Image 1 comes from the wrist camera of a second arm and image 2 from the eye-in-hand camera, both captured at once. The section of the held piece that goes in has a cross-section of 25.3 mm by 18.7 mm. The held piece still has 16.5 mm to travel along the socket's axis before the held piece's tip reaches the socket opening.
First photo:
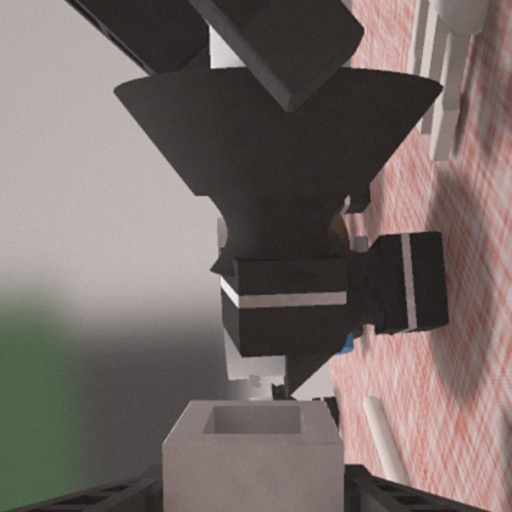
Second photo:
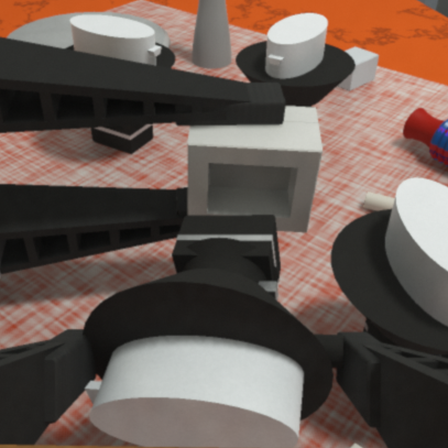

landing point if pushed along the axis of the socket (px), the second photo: [235, 202]
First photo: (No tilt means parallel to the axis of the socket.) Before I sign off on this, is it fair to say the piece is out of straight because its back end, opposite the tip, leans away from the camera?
No
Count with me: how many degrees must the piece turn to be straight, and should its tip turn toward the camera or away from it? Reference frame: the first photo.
7.9 degrees, toward the camera.
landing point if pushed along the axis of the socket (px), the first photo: [278, 423]
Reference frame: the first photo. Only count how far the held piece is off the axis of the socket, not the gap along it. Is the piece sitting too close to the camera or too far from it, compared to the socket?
Too close
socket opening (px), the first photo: [256, 418]
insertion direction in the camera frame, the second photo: [0.04, -0.68, 0.73]
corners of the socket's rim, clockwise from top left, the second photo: [208, 162], [298, 167], [290, 218], [207, 213]
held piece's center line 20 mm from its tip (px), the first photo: [277, 234]
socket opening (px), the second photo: [250, 191]
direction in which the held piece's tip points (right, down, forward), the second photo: [0.18, -0.66, 0.73]
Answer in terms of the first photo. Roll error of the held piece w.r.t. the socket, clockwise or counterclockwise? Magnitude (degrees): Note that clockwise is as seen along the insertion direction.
11.0° counterclockwise
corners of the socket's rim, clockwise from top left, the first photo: [214, 405], [300, 405], [307, 433], [201, 433]
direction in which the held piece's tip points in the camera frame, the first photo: [0.01, 0.97, 0.26]
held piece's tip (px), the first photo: [278, 339]
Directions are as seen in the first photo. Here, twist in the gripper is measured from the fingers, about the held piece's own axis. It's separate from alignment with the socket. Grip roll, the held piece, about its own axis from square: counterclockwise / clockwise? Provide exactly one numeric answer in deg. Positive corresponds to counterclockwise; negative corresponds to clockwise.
8.3
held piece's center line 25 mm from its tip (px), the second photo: [218, 305]
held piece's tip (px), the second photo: [234, 239]
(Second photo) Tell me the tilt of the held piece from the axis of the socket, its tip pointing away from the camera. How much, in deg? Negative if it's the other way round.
0.8
